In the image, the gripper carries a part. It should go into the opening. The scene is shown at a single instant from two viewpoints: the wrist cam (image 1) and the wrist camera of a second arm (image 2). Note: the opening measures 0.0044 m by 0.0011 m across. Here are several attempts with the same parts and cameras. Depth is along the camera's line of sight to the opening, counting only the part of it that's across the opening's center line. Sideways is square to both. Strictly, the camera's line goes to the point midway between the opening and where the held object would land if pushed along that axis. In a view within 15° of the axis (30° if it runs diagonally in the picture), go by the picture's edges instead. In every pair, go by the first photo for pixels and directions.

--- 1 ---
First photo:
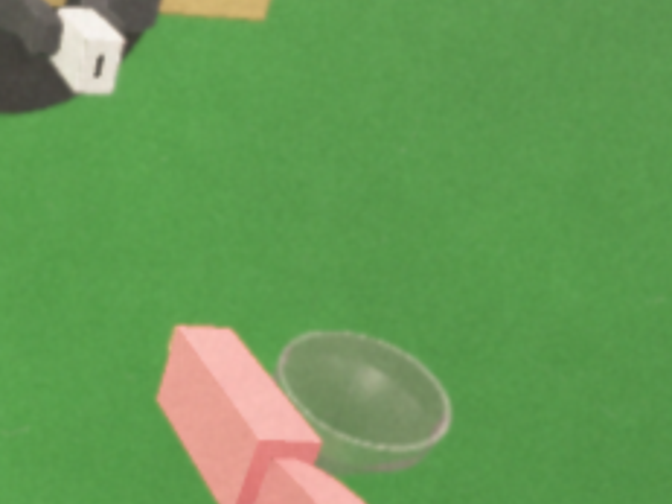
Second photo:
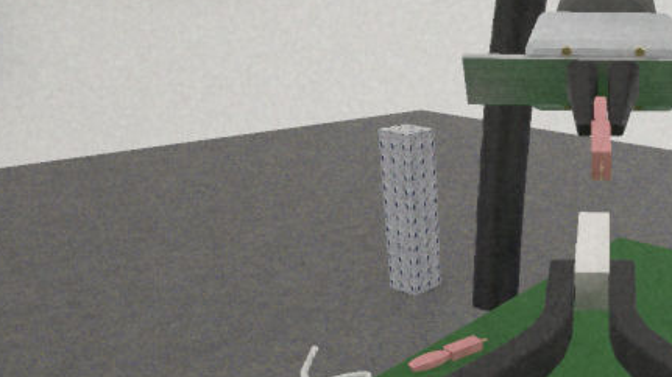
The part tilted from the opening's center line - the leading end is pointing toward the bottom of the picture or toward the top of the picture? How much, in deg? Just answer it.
2° down
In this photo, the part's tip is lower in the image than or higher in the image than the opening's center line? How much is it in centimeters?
1.98 cm lower
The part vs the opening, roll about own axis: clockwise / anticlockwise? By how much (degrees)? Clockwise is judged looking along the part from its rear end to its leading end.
0°
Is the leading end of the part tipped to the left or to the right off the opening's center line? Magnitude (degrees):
1° left
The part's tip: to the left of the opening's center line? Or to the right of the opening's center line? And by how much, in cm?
0.19 cm left
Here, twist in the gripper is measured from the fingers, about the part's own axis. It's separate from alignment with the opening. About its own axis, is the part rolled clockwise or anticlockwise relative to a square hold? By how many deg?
0°
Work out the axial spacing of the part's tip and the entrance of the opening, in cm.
6.47

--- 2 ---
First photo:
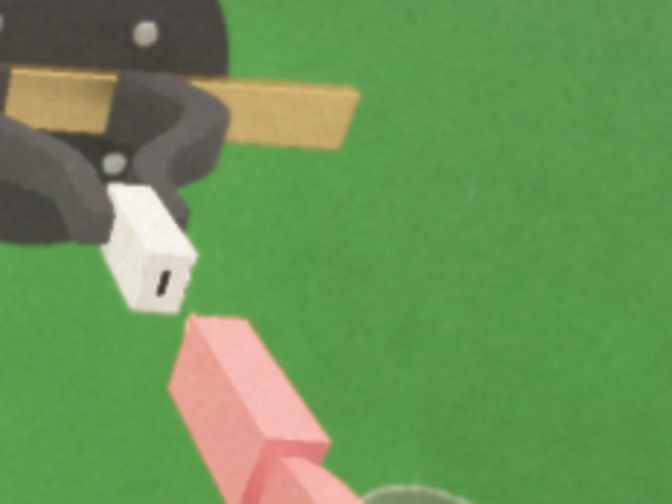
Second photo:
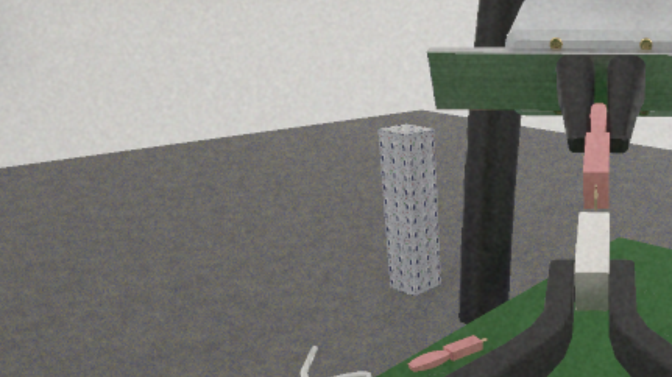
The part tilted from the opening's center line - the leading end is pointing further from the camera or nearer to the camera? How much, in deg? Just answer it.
0°
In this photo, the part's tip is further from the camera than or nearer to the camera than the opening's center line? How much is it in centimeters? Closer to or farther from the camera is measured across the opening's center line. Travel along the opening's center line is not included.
0.00 cm
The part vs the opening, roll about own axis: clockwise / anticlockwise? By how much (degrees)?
0°
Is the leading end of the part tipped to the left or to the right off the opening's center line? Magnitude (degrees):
0°
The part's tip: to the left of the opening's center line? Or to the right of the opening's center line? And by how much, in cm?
0.00 cm
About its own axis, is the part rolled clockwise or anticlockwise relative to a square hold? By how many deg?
0°
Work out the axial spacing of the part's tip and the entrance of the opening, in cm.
1.19

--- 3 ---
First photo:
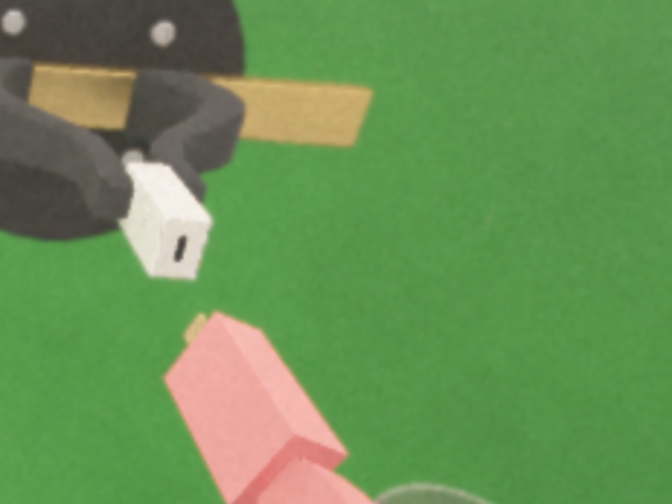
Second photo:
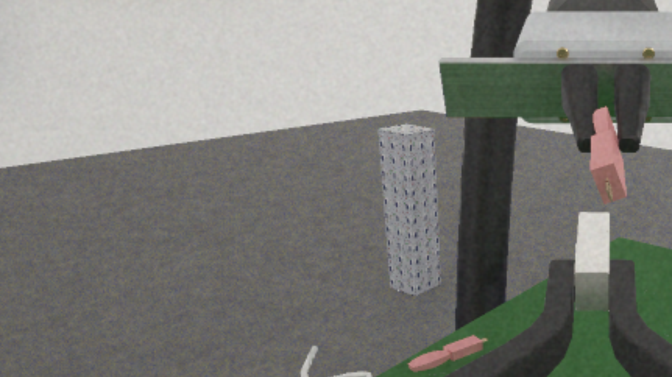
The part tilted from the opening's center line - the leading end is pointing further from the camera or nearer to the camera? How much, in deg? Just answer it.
3° nearer
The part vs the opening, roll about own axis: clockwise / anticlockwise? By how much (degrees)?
20° clockwise
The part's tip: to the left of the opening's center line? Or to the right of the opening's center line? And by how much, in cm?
0.42 cm left
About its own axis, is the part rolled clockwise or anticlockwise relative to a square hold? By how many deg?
20° clockwise
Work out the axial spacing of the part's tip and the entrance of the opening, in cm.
2.07
